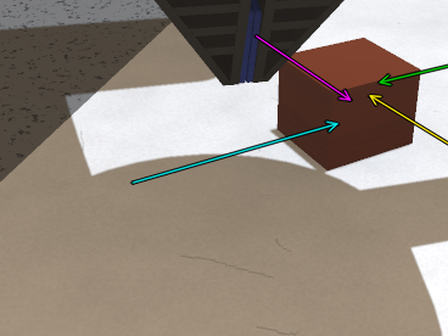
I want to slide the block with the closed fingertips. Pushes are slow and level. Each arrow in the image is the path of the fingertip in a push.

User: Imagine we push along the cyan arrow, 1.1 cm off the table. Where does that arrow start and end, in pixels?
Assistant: From (132, 182) to (337, 123)

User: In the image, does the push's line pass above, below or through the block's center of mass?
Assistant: Below it

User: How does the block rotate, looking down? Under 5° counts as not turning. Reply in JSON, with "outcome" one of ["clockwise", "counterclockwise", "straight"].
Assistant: {"outcome": "counterclockwise"}
